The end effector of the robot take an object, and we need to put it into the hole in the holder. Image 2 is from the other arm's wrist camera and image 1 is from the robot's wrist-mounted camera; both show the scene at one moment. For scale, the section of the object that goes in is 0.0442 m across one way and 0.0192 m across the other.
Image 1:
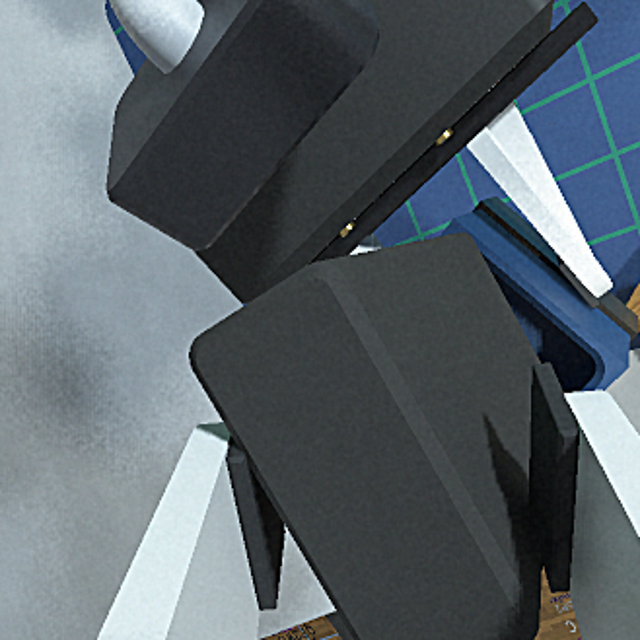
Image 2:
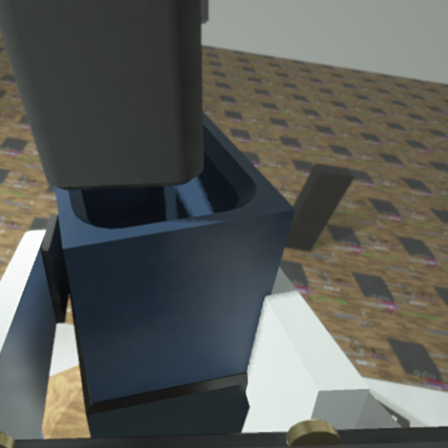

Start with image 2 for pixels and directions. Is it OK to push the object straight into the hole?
Not yet. Swing the object's tail end 6 deg right, pivoting on its tip. Twist it 20 deg counterclockwise, as seen from its tail end. Move the object 0.001 m left and 0.006 m farther from the camera. Then slide it straight in.
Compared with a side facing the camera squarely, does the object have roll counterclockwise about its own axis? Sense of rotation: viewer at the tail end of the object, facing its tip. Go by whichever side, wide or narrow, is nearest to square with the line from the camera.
no
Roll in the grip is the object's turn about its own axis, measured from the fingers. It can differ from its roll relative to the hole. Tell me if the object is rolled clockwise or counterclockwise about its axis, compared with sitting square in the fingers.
counterclockwise
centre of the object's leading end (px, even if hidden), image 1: (476, 328)
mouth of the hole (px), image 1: (498, 339)
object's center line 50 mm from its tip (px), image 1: (450, 364)
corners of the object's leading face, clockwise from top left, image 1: (405, 271), (465, 235), (547, 386), (487, 417)
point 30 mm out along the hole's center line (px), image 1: (477, 367)
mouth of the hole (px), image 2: (132, 134)
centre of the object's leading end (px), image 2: (140, 114)
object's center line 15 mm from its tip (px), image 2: (128, 9)
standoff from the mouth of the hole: 0.006 m
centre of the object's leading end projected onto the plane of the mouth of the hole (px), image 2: (141, 149)
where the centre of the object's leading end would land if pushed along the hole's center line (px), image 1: (480, 324)
